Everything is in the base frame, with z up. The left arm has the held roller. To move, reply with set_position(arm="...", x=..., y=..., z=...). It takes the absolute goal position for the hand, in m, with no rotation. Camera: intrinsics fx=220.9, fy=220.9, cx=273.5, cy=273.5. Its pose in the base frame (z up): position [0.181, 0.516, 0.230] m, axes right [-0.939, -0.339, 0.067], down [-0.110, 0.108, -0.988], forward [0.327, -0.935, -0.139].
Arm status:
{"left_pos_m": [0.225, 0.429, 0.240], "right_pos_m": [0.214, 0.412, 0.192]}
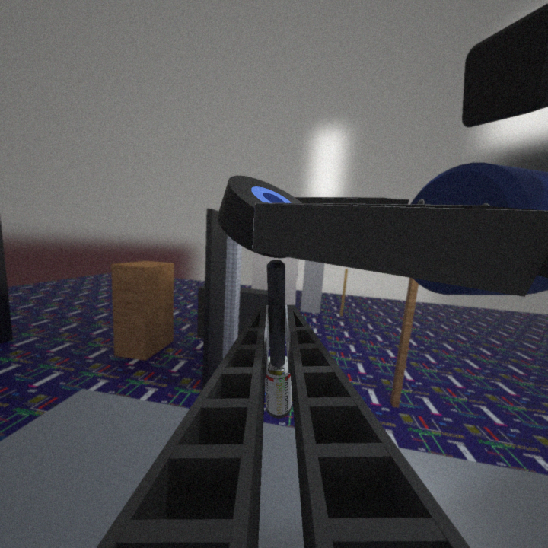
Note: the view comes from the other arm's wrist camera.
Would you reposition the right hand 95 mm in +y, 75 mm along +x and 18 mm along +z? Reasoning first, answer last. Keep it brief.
Now at [0.214, 0.412, 0.192]
Move by [0.075, 0.095, 0.018]
x: 0.214 + 0.075 = 0.289
y: 0.412 + 0.095 = 0.507
z: 0.192 + 0.018 = 0.210
Answer: set_position(arm="right", x=0.289, y=0.507, z=0.210)
